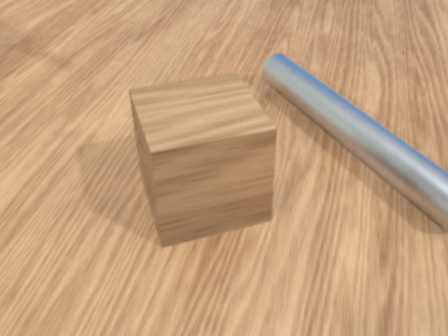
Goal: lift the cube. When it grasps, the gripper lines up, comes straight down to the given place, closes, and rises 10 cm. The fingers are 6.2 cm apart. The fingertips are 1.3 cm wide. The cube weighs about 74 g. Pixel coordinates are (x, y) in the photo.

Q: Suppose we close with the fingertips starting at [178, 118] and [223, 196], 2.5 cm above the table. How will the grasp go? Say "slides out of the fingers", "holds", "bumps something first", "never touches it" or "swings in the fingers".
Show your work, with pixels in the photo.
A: Way in: clear.
The fingers overlap it by 2.5 cm from their tips.
Width at the pads: 4.9 cm
Once gripped, the pads press on it head-on.
Weight: about 74 g
Center of mass: [200, 155], 0.1 cm horizontally from the middle of where it's gripped
The pads can hold that.
Answer: holds
